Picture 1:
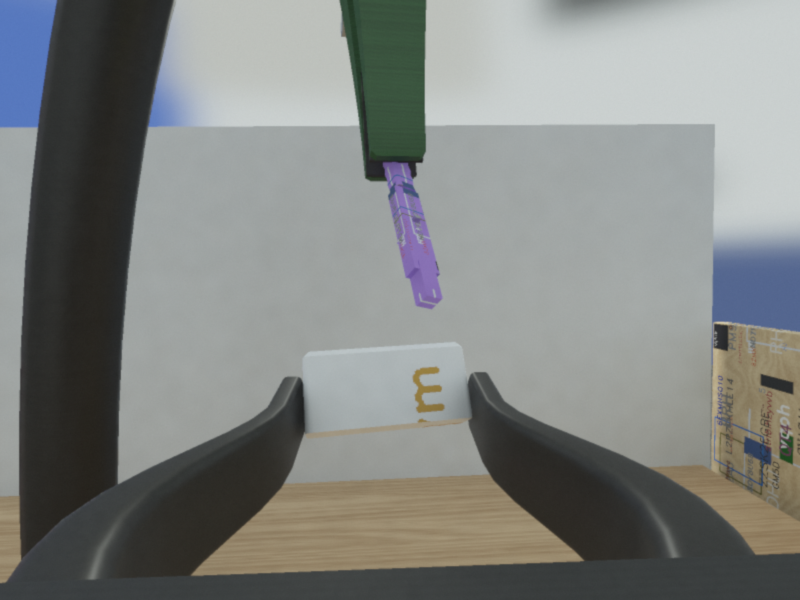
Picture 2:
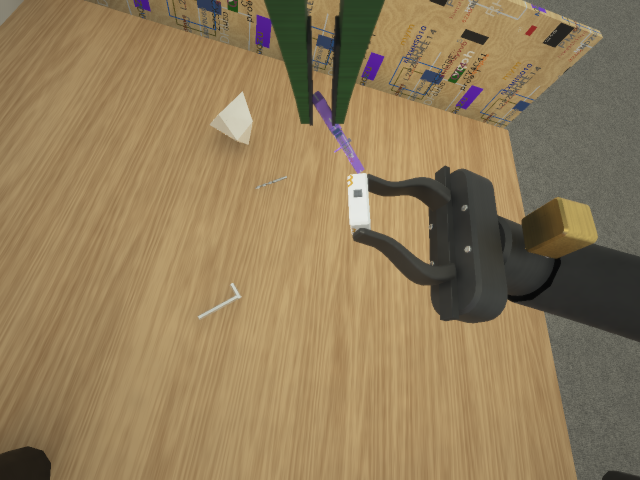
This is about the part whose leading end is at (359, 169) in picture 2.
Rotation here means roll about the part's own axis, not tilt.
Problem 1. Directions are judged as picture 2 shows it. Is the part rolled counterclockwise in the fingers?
Yes
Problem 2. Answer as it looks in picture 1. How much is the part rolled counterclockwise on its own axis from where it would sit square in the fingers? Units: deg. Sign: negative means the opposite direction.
-26
